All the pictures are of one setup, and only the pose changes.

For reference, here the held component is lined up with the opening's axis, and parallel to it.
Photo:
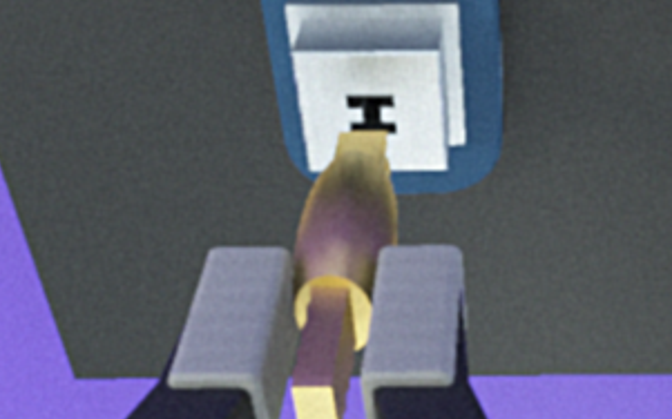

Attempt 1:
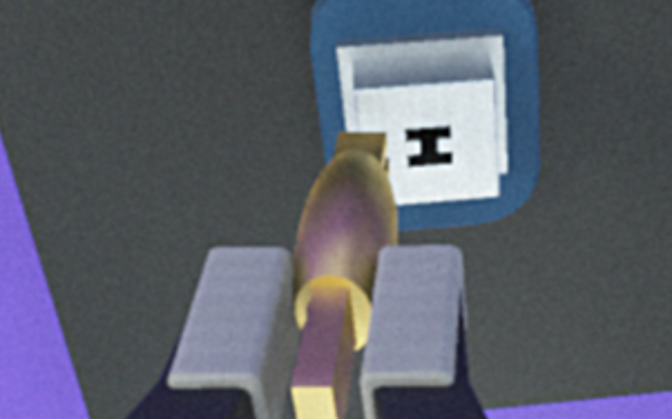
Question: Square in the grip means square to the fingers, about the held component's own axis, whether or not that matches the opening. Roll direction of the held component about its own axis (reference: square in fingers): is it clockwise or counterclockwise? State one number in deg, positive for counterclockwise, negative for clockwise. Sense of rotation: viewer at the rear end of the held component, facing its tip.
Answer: 0
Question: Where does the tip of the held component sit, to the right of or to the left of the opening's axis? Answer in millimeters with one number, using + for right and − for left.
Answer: -9
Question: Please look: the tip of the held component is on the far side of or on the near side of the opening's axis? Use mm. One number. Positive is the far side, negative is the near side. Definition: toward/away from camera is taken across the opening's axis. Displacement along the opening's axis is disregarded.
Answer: -6
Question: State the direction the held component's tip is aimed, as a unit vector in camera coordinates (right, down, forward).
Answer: [0.00, -0.61, 0.79]

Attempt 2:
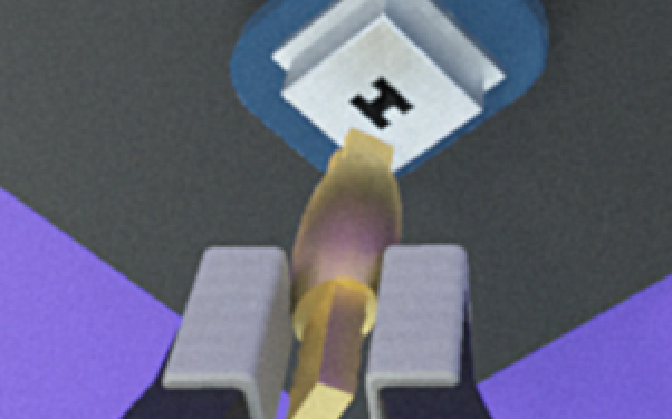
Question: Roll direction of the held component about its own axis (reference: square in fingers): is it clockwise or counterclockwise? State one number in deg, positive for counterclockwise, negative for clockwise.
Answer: -31
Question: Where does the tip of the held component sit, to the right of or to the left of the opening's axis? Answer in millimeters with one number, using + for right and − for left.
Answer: -1
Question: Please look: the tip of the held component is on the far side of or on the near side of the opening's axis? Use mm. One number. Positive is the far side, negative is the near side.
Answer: 2
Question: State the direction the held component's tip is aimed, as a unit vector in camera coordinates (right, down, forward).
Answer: [-0.01, -0.61, 0.80]

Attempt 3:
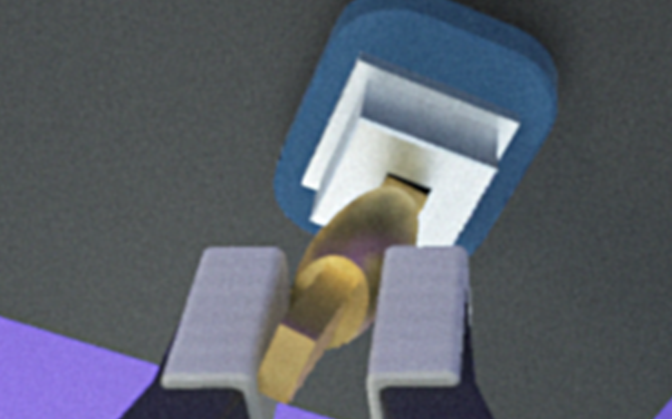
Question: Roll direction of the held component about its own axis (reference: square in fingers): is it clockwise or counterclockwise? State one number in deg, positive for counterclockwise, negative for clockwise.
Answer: -27
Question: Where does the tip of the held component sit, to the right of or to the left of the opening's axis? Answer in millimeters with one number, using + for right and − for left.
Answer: 0
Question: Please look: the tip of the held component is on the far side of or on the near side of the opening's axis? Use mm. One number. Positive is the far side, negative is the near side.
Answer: 0
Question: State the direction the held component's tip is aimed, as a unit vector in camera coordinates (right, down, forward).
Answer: [0.16, -0.34, 0.93]

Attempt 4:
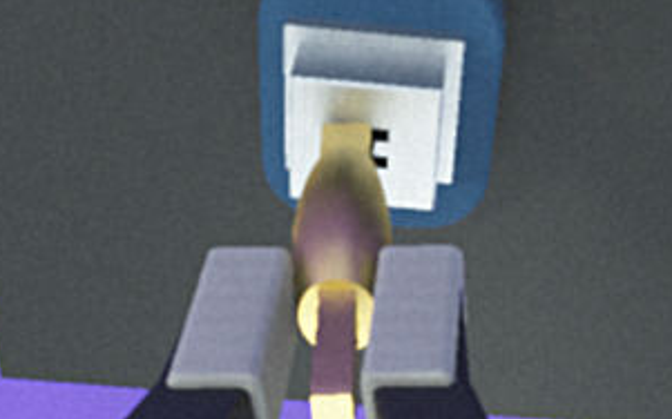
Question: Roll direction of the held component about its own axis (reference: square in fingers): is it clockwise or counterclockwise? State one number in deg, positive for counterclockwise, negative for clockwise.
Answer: -4
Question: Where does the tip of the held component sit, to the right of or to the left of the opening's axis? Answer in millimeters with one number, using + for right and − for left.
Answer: -2
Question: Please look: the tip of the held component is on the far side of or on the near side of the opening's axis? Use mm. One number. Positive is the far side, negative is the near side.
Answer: -1
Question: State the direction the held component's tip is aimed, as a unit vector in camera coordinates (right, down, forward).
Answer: [-0.08, -0.66, 0.75]

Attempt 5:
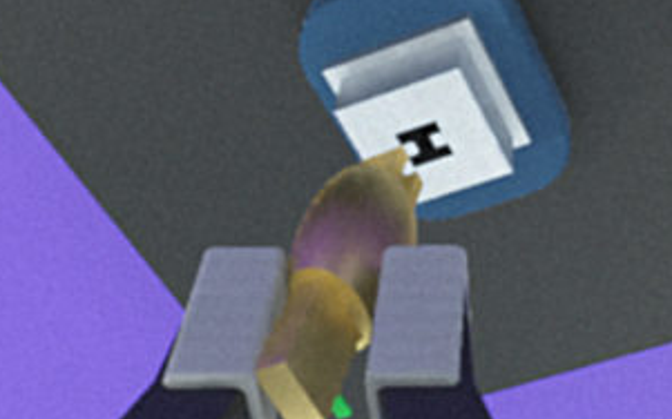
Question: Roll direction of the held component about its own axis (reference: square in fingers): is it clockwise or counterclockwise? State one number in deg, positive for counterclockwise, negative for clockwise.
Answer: 24
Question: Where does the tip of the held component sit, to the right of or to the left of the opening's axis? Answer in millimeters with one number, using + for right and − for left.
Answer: -4
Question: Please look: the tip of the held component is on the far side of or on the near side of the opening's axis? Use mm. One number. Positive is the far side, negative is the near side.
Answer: -6
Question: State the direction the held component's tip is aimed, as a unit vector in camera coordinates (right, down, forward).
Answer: [0.14, -0.51, 0.85]

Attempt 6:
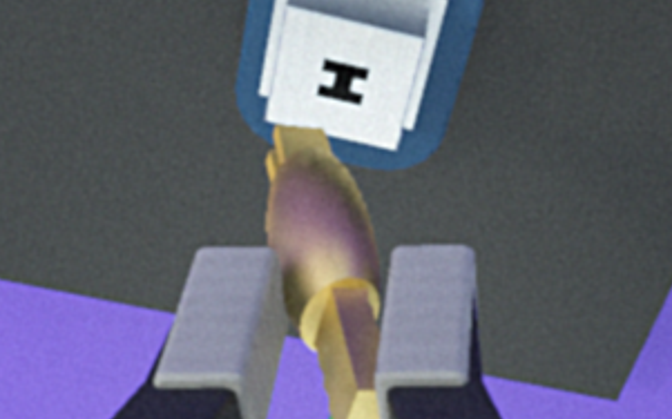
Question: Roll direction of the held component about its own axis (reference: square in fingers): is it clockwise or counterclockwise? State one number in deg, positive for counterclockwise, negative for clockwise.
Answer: -21
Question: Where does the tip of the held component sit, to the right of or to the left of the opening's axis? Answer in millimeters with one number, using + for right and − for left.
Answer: -4
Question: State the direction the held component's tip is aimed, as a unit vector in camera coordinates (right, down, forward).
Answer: [-0.29, -0.64, 0.71]

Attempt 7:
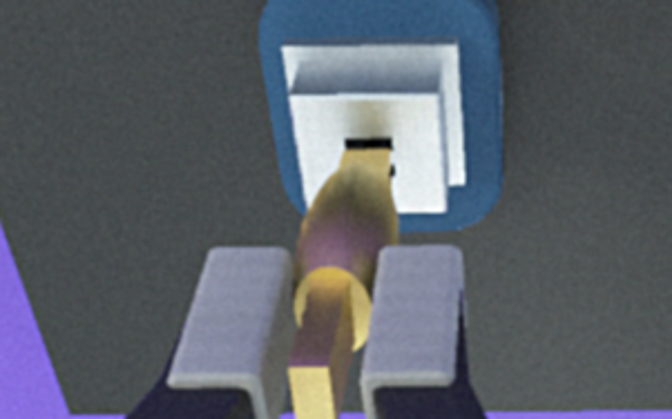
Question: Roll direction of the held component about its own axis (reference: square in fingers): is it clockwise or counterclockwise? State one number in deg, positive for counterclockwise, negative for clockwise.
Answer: 0
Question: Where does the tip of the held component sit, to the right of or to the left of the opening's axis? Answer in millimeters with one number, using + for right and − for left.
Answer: 0
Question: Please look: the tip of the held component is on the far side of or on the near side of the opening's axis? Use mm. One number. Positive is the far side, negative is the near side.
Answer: 0
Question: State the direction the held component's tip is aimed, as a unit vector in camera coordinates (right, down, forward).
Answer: [0.01, -0.52, 0.86]
